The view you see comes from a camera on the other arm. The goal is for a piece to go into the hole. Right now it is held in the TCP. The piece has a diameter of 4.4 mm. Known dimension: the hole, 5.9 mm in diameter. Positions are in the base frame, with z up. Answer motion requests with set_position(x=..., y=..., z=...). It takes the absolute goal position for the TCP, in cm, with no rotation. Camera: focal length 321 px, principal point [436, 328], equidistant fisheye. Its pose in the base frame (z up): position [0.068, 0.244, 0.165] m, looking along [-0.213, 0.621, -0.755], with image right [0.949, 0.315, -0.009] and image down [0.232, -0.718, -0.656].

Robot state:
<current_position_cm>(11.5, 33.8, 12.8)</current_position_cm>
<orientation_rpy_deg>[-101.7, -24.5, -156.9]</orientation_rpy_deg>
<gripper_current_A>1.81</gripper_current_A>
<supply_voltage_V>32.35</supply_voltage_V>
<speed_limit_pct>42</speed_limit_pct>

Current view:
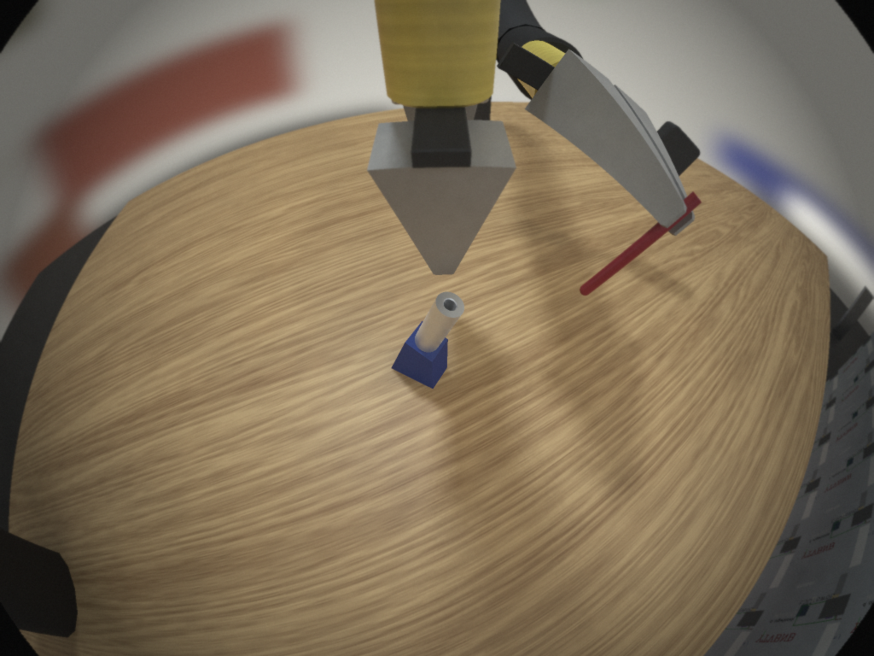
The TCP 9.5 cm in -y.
set_position(x=11.5, y=24.3, z=12.8)
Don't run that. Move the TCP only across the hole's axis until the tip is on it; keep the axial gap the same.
set_position(x=7.7, y=33.4, z=14.2)
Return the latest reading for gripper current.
1.81 A
